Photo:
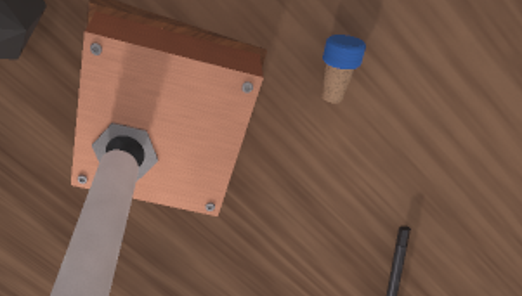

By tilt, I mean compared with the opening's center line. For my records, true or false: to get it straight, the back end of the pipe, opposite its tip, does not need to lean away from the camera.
False
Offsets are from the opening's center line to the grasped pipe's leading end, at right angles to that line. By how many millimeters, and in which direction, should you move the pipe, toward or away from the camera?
3.5 mm toward the camera
